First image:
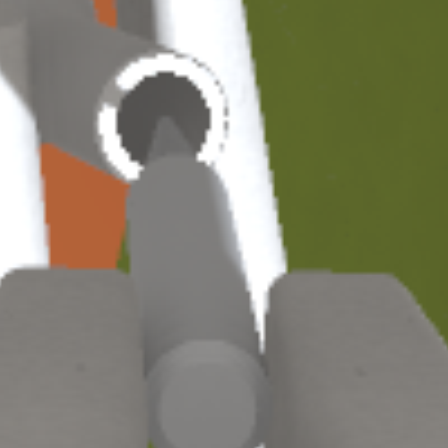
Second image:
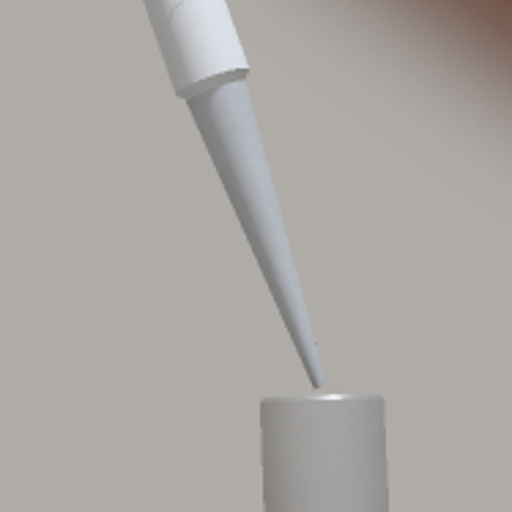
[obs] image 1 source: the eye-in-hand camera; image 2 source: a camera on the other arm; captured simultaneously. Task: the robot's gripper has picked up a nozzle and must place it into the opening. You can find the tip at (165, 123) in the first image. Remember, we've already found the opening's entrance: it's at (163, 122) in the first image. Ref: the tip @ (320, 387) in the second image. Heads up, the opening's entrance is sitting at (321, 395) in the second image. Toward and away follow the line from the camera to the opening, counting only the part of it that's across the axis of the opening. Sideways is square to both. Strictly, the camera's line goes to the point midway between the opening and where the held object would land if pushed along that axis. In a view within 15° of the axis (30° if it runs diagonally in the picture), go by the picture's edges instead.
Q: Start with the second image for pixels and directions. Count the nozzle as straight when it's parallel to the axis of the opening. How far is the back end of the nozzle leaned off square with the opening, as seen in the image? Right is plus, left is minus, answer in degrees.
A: -17°
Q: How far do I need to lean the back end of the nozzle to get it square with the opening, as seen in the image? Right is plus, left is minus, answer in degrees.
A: 17°
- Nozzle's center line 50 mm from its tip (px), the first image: (187, 274)
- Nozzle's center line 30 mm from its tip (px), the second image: (212, 82)
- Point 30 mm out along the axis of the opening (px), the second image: (308, 72)
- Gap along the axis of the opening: 0.7 mm
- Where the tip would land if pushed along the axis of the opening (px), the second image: (320, 395)
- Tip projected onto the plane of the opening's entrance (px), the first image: (162, 122)
